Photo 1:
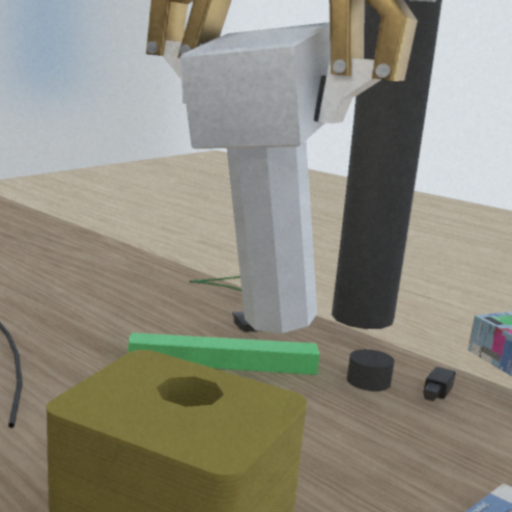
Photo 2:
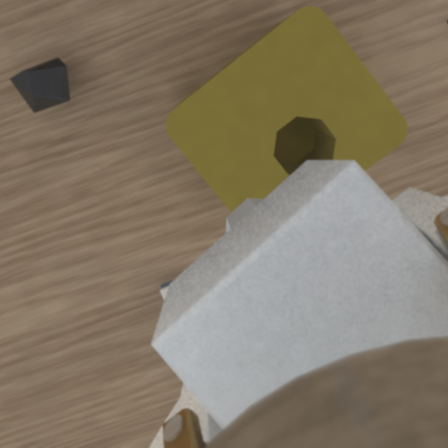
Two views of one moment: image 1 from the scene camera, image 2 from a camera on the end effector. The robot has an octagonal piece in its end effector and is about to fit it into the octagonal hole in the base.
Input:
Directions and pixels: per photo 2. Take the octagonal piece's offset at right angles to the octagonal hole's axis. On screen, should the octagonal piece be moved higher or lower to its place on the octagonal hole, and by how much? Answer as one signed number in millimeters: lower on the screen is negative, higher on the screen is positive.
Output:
+28.8 mm
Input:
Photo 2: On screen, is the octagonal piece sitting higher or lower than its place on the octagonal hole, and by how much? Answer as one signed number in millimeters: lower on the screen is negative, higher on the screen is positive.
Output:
-28.8 mm
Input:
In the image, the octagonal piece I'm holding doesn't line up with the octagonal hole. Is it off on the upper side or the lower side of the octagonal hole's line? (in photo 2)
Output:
lower
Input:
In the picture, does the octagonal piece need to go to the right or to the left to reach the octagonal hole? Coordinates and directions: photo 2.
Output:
It needs to go to the right.
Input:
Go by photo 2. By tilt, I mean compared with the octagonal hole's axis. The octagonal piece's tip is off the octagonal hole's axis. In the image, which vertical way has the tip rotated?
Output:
Down
